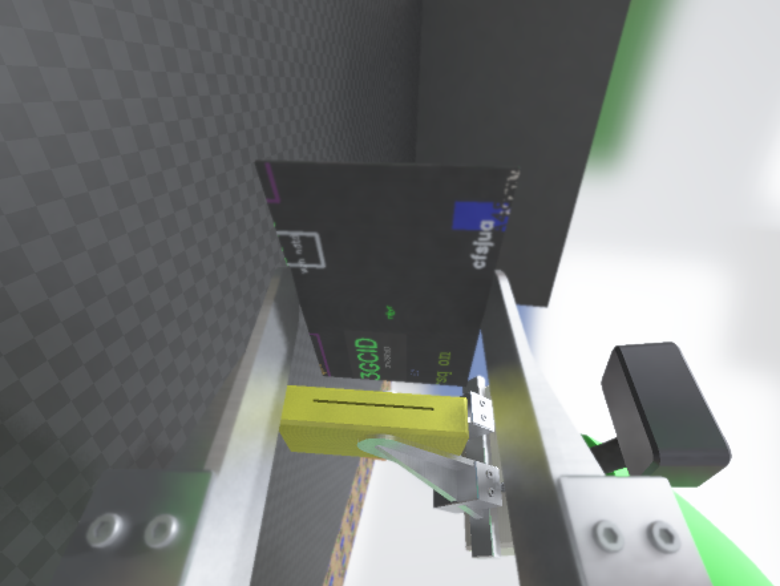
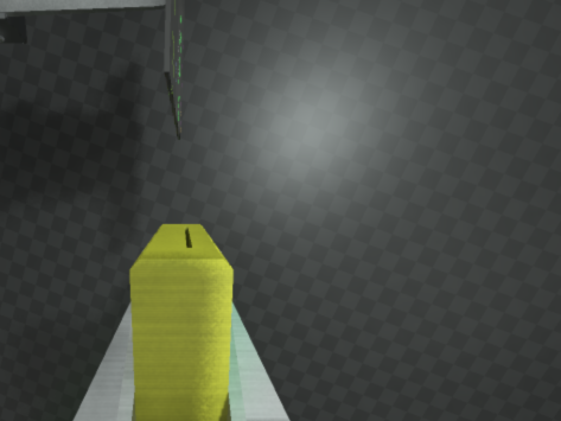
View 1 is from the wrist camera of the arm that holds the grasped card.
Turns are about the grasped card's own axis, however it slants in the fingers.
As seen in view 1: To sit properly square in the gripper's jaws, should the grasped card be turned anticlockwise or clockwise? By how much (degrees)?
5.3 degrees anticlockwise
